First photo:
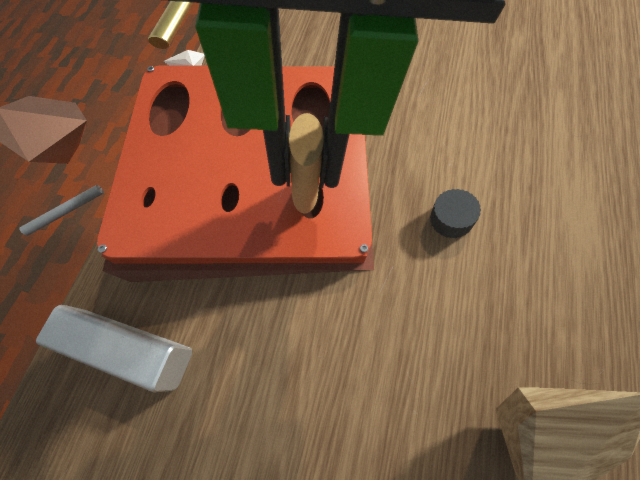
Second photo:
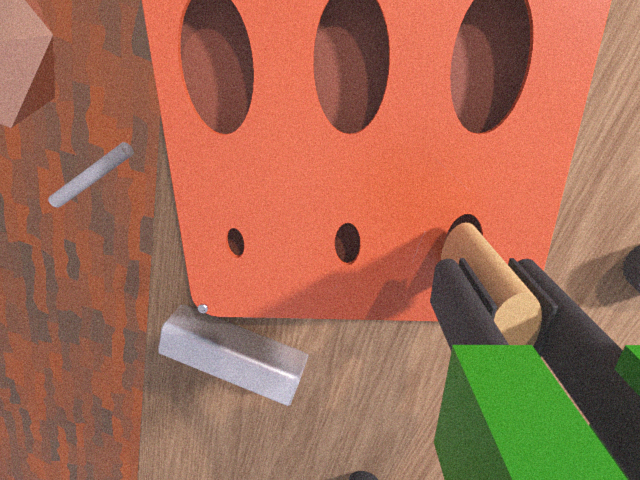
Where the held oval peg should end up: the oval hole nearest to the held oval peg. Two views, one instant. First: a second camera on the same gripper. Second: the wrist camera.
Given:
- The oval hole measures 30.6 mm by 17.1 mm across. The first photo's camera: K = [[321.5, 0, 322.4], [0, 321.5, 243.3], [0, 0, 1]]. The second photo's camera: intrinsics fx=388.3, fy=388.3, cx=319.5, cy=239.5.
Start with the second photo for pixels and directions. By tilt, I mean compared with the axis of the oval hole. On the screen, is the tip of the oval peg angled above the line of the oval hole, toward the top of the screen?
Yes
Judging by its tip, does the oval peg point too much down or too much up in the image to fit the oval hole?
up
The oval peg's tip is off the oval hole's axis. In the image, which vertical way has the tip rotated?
Up
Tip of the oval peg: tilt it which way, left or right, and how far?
3° to the right
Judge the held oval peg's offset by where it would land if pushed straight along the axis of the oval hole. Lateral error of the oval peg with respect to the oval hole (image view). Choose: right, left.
Left
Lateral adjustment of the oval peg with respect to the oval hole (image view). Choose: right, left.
Right
